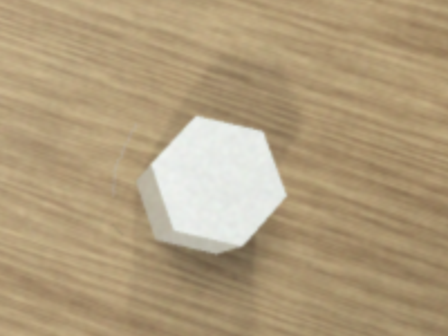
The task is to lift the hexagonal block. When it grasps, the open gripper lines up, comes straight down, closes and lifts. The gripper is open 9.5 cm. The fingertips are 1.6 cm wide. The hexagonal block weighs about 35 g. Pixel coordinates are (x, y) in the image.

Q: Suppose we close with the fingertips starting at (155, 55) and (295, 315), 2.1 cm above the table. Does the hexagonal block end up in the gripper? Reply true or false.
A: true
